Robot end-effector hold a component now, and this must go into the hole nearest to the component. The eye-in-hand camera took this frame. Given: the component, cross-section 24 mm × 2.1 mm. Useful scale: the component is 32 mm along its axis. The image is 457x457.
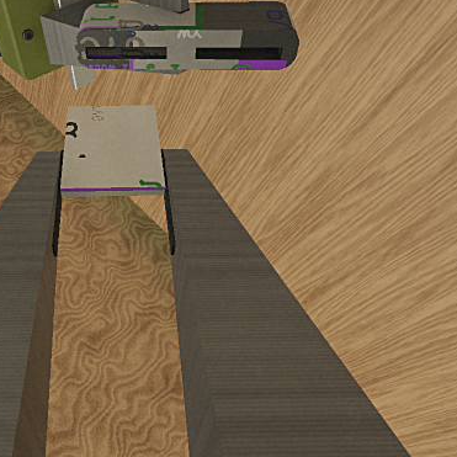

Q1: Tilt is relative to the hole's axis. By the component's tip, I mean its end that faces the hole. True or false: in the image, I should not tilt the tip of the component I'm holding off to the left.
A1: True

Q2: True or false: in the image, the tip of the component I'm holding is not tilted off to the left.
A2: False

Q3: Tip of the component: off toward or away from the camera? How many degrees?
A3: Away, 1.8°

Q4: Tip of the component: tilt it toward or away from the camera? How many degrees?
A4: Toward, 1.8°

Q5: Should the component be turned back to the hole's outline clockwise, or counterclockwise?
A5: counterclockwise

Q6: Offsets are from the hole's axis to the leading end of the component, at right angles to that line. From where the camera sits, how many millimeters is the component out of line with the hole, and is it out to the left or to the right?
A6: 1.0 mm, to the left

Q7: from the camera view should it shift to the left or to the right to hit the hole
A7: to the right
